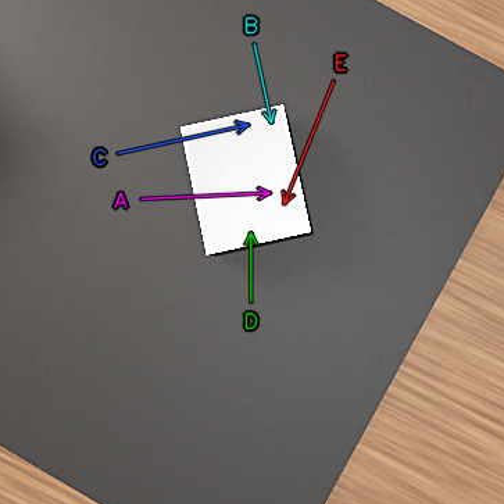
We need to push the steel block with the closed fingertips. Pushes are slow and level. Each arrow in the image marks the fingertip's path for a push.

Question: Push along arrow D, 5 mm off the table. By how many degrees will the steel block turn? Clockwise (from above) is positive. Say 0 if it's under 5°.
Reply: 0

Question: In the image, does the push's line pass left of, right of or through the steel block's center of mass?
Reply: Through it

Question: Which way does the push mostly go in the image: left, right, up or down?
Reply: up

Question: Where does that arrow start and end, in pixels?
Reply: From (250, 302) to (251, 233)
